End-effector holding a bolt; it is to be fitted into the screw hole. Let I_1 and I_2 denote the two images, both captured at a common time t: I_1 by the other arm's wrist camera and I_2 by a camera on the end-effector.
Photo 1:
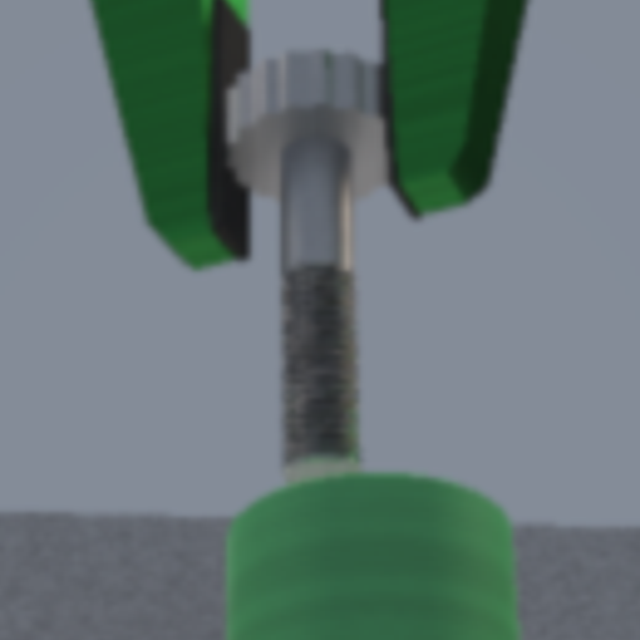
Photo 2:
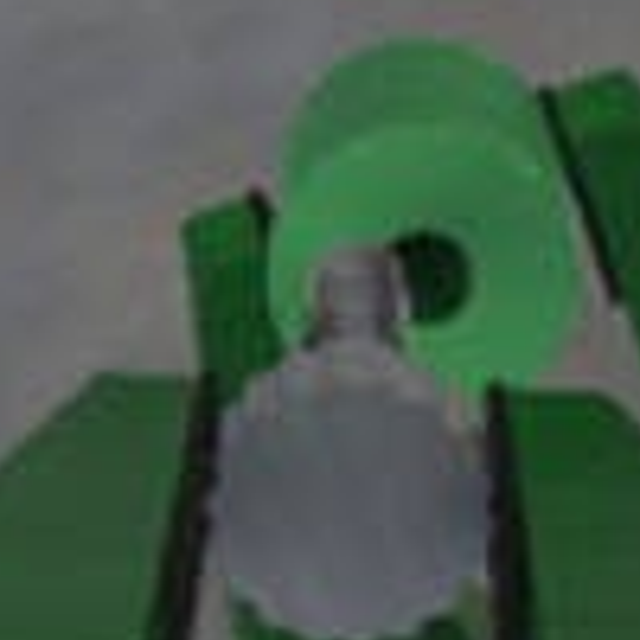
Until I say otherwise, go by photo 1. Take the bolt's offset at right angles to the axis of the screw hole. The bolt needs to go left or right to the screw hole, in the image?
Right
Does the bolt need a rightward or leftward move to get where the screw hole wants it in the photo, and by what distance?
Rightward, 3.3 mm
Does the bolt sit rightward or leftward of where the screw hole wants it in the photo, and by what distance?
Leftward, 3.3 mm
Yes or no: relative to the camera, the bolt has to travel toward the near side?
Yes
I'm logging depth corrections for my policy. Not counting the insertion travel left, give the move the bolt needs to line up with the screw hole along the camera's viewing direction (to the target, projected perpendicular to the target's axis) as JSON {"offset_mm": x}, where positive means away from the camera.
{"offset_mm": -3.2}
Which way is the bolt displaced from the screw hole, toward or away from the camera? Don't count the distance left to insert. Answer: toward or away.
away
